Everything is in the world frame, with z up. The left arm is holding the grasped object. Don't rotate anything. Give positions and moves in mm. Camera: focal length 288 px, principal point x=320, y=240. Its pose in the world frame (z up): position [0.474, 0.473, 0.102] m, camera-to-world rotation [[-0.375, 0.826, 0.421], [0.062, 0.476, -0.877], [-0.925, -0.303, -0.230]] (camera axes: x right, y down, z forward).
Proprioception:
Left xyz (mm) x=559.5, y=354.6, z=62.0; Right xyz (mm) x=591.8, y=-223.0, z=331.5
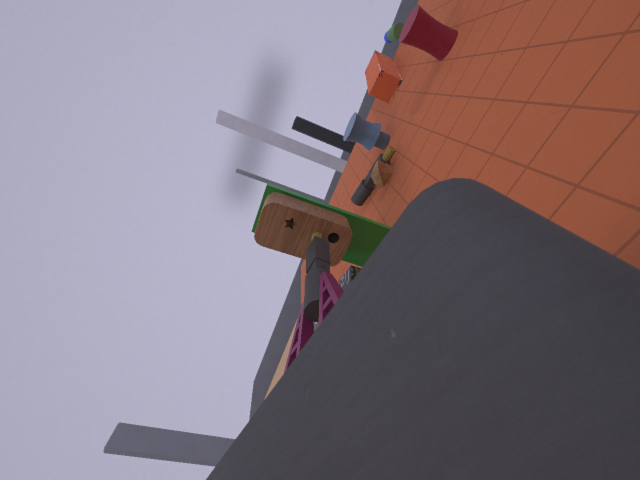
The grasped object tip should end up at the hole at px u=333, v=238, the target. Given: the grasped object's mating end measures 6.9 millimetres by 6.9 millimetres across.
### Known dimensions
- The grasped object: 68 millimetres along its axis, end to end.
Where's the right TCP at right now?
x=591.8, y=-223.0, z=331.5
